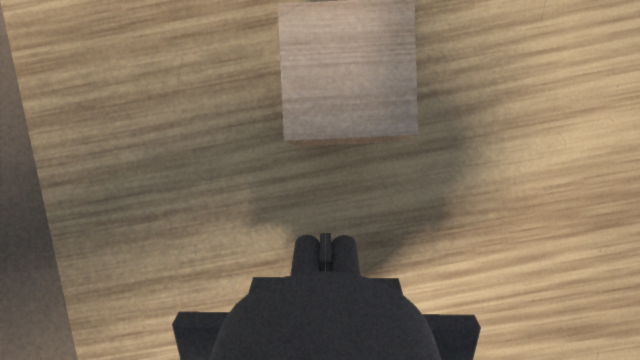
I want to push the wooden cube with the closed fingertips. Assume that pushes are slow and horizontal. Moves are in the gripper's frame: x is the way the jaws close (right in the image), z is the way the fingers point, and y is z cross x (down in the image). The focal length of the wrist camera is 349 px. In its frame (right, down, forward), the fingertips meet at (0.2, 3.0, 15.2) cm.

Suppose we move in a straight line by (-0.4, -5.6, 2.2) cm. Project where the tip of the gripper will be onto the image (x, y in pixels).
(317, 109)

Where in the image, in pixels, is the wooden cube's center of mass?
(344, 84)

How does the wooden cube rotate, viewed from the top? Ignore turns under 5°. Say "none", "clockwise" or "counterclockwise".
clockwise
